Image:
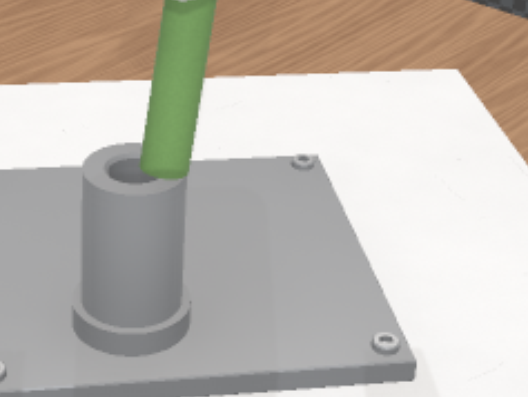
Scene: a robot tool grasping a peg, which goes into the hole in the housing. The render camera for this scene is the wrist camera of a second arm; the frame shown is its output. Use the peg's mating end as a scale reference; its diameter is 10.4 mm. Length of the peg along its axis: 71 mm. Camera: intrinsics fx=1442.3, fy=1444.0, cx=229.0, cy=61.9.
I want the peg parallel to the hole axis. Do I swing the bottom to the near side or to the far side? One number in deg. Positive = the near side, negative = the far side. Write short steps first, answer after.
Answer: If it were straight, the peg would be seen about 60° from end-on
It's seen about 65° from end-on
Its upper end leans 65 - 60 = 5° to the far side, so its bottom points to the near side
Answer: -5

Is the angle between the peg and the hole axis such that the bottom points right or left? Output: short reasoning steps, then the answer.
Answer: Bottom at (164, 168)
30 mm back along its center line: (185, 33)
If it were straight, that would be at (168, 36)
The difference has a component of 16.9 px right
At about 5.02 px/mm, that's 16.9 / 5.02 = 3.4 mm
Its upper end leans asin(3.4 / 30) = 7° that way, so its bottom points left
Answer: left

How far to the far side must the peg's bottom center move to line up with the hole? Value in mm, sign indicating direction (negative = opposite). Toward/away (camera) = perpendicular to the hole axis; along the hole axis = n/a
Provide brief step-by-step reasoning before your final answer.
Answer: Bottom at (164, 168), hole at (134, 168)
Gap along the axis ≈ 0.9 mm
Pushed straight in, it lands at (164, 172)
Its miss has a component of 3.1 px to the near side
Scale that way ≈ 2.4 px/mm
Offset = 3.1 / 2.4 = 1.3 mm
Answer: 1.3
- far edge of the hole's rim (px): (135, 155)
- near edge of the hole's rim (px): (134, 181)
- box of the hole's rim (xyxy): [107, 155, 161, 181]
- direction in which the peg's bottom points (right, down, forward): [-0.16, 0.93, 0.34]
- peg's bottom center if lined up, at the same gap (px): (134, 164)
